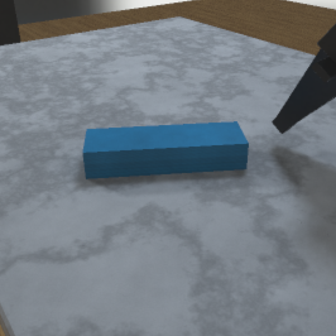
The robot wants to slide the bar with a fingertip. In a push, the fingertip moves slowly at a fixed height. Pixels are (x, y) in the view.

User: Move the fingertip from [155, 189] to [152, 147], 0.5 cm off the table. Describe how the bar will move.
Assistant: It slides, and turns clockwise by about 35° (seen from above).
